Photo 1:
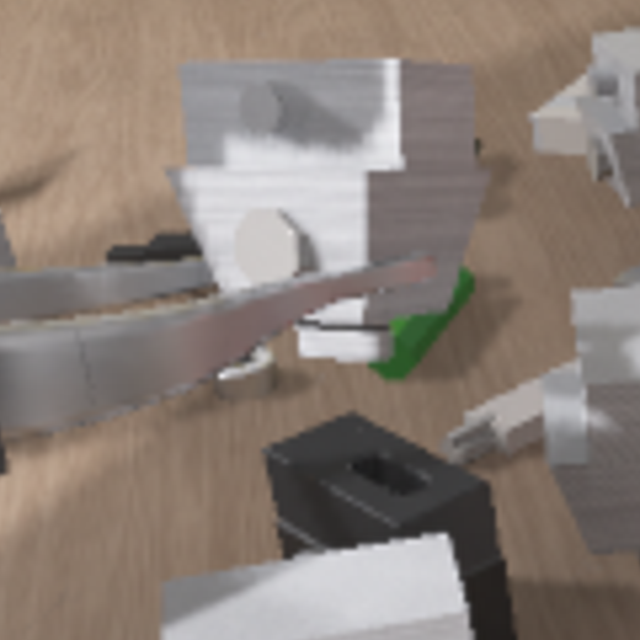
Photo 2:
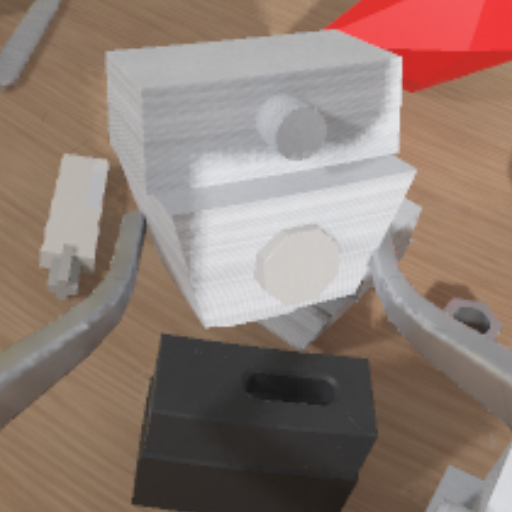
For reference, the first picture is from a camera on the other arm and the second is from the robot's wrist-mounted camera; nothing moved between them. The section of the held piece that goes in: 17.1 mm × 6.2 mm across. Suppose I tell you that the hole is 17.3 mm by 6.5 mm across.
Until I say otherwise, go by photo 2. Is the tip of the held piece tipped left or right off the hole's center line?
right

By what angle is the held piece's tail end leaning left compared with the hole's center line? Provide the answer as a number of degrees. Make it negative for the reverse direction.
14

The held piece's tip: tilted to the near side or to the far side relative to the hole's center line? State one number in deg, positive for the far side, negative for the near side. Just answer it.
-12

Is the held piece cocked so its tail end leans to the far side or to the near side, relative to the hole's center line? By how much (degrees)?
far side, 12 deg

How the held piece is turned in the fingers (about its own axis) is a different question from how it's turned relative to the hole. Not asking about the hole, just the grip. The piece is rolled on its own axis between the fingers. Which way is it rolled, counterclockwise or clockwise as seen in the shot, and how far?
Counterclockwise, 23°

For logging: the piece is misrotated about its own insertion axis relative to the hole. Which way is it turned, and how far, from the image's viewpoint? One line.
counterclockwise 22 degrees
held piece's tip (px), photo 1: [345, 356]
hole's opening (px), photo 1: [389, 472]
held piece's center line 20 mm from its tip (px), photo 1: [337, 233]
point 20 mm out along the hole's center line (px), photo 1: [369, 364]
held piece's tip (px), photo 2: [252, 311]
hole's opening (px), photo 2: [291, 386]
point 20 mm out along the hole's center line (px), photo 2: [316, 317]
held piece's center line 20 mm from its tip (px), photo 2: [252, 209]
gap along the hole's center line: 17.5 mm
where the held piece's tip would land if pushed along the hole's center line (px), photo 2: [234, 372]
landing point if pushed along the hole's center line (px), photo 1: [363, 448]
